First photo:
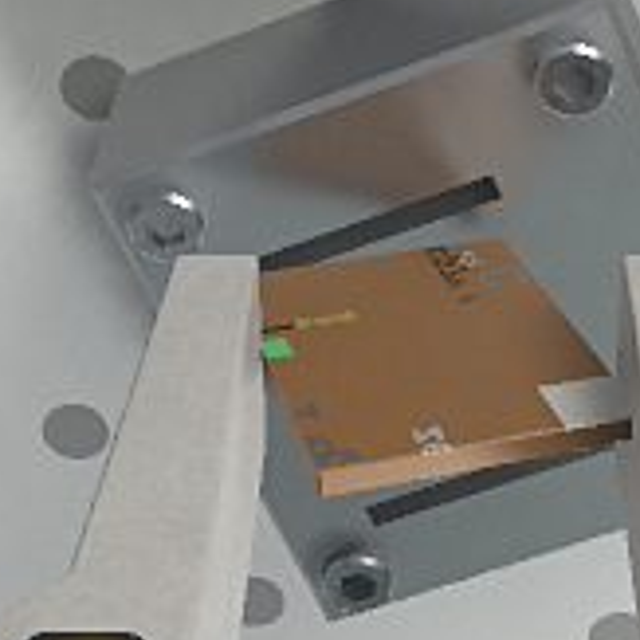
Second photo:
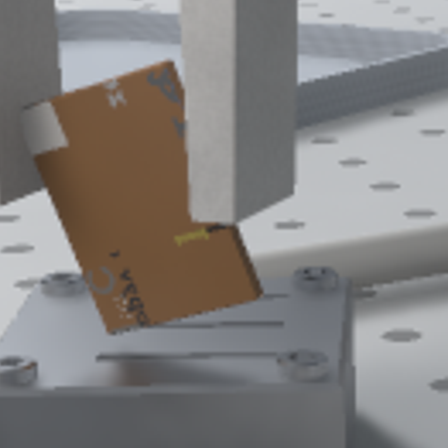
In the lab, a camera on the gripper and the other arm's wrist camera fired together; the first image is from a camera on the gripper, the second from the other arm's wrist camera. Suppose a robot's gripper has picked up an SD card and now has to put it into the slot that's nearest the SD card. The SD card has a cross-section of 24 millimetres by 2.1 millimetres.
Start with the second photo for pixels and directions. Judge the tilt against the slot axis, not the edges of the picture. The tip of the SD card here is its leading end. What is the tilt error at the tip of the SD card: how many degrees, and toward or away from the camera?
2.0° toward the camera

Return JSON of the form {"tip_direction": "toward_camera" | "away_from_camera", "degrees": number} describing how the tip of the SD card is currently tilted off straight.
{"tip_direction": "toward_camera", "degrees": 2.0}

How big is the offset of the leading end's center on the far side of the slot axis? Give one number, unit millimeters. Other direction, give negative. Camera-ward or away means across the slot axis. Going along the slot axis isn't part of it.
+0.2

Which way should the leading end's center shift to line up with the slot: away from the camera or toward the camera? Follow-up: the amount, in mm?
0.2 mm toward

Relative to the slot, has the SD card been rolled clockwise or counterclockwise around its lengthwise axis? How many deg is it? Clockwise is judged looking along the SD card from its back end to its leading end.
22.1 deg clockwise

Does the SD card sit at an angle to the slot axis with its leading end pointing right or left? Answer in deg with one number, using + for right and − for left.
+18.5
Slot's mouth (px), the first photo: (368, 231)
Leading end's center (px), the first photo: (367, 266)
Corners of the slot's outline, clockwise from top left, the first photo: (237, 264), (492, 174), (502, 197), (248, 286)
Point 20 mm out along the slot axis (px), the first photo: (360, 366)
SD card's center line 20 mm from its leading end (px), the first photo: (435, 375)
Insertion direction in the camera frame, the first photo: [0.00, -0.39, 0.92]
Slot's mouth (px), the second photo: (187, 355)
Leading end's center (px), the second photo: (185, 315)
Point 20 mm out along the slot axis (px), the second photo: (178, 207)
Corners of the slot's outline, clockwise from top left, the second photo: (98, 354), (279, 351), (277, 356), (95, 360)
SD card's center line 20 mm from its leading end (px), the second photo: (127, 174)
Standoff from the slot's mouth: 5.5 mm
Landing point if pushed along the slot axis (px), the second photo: (187, 355)
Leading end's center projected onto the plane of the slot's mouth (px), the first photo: (369, 232)
